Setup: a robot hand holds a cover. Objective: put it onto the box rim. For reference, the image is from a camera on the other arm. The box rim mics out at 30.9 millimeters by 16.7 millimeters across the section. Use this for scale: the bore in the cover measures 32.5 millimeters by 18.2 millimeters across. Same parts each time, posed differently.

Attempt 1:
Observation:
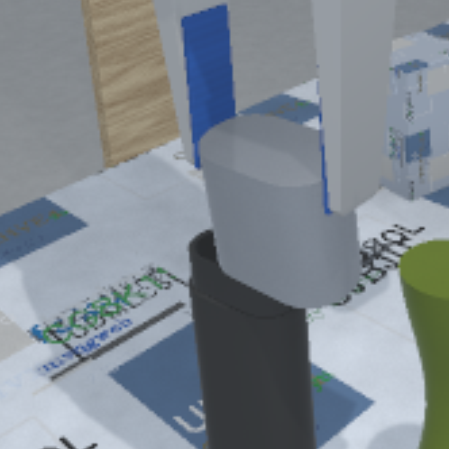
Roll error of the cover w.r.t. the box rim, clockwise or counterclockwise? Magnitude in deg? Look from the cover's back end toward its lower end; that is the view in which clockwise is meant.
clockwise, 2.1°
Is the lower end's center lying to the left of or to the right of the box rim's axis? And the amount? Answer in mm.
right, 11 mm
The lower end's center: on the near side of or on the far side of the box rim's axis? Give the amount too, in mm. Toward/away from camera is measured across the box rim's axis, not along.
near side, 10 mm

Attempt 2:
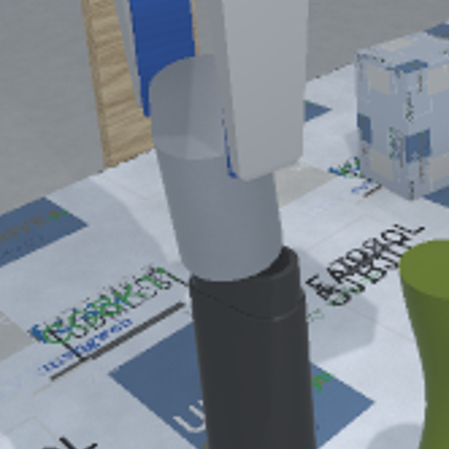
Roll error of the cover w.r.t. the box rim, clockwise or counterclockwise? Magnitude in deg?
clockwise, 43.7°
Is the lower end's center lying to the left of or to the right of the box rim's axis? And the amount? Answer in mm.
left, 3 mm
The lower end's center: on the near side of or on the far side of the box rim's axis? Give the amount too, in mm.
near side, 18 mm

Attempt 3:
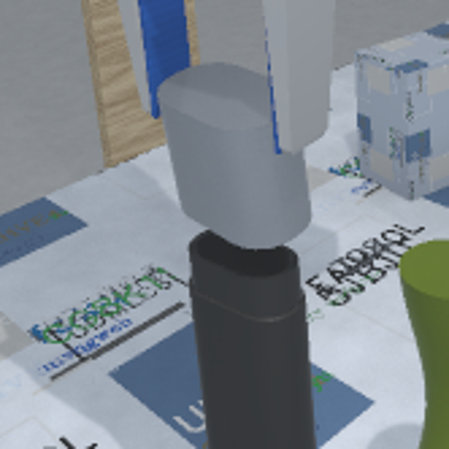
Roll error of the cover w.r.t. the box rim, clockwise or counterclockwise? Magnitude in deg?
clockwise, 7.8°
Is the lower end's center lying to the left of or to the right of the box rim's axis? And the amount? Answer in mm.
right, 2 mm
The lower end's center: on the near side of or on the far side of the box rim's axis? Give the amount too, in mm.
far side, 2 mm

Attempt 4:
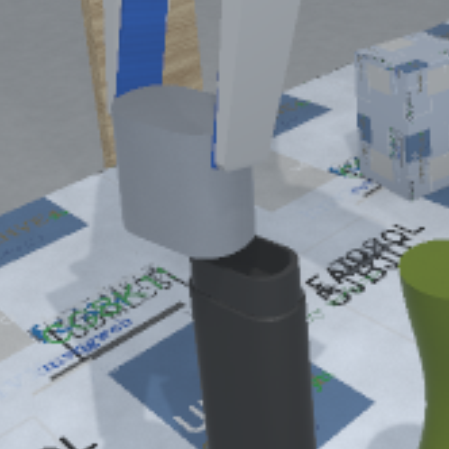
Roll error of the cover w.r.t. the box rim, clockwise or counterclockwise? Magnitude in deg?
counterclockwise, 3.4°
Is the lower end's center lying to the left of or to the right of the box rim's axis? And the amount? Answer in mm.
left, 13 mm
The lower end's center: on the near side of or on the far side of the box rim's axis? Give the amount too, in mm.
far side, 7 mm

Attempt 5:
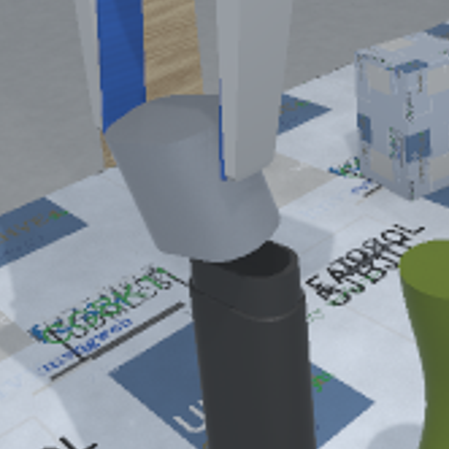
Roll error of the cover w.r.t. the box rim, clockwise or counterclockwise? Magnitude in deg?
0.0°
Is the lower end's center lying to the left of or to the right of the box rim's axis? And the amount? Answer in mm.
left, 6 mm
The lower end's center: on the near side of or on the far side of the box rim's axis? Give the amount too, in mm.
far side, 2 mm
